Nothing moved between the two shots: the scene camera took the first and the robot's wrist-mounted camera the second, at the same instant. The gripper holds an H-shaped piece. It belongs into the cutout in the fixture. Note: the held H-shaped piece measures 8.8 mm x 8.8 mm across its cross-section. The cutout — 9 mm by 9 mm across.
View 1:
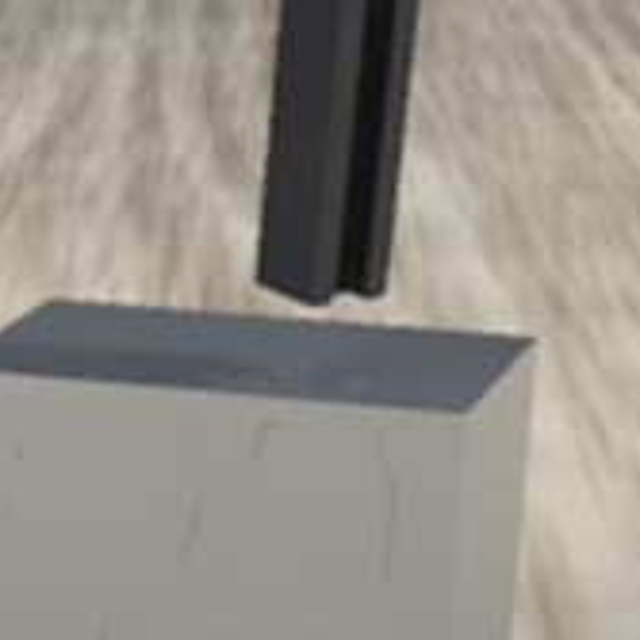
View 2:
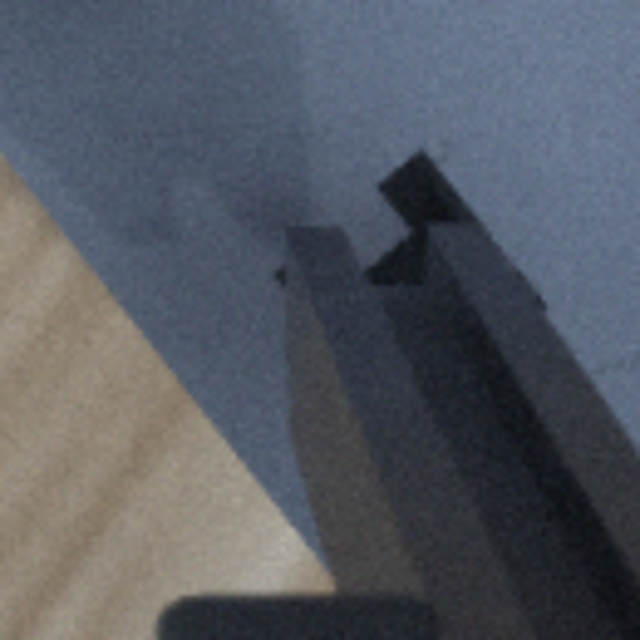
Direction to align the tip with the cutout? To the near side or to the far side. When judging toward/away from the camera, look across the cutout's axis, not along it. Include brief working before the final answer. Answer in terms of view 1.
Tip at (319, 293), cutout at (326, 373)
Gap along the axis ≈ 7.9 mm
Pushed straight in, it lands at (314, 377)
Its miss has a component of 4.1 px to the near side
Scale that way ≈ 2.51 px/mm
Offset = 4.1 / 2.51 = 1.6 mm
So: Far side
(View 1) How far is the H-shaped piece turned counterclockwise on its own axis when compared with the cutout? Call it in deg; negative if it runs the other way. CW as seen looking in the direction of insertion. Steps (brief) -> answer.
Across its tip, its midline runs from (285, 297) to (352, 288)
Matched to the cutout, that would run from (308, 303) to (330, 282)
So it's rolled about 38° clockwise
So: -38
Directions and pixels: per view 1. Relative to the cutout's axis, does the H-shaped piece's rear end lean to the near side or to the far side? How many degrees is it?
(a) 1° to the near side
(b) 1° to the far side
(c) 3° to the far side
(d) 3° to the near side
d
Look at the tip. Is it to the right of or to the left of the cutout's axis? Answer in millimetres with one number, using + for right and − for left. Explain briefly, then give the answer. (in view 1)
Tip at (319, 293), cutout at (326, 373)
Gap along the axis ≈ 7.9 mm
Pushed straight in, it lands at (314, 377)
Its miss has a component of 12.3 px left
Scale that way ≈ 10.75 px/mm
Offset = 12.3 / 10.75 = 1.1 mm
So: -1.1
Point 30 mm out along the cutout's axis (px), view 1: (347, 45)
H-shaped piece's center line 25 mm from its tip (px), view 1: (348, 17)
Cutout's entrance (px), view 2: (410, 290)
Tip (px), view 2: (385, 326)
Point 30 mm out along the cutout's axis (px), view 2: (490, 386)
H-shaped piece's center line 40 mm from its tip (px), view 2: (500, 572)
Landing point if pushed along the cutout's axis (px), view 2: (369, 303)
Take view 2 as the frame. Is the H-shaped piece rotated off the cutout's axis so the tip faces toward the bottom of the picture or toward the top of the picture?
Up
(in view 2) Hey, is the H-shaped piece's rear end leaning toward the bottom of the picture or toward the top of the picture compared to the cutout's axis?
Down
